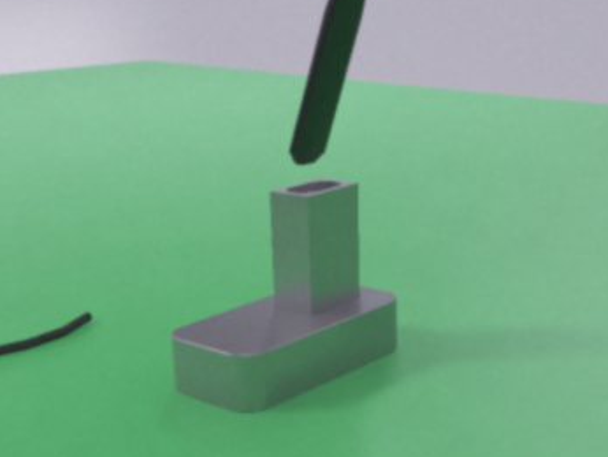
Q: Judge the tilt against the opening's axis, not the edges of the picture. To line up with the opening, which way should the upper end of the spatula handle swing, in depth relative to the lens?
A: Away from the lens
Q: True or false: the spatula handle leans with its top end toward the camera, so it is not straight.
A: True
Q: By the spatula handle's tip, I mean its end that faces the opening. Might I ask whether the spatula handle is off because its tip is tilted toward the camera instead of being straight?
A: No
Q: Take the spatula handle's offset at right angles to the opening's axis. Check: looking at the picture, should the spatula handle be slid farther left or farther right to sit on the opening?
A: Farther right
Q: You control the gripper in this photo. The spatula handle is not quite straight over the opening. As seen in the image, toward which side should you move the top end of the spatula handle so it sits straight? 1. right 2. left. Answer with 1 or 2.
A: 2
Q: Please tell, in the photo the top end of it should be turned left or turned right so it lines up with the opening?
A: left
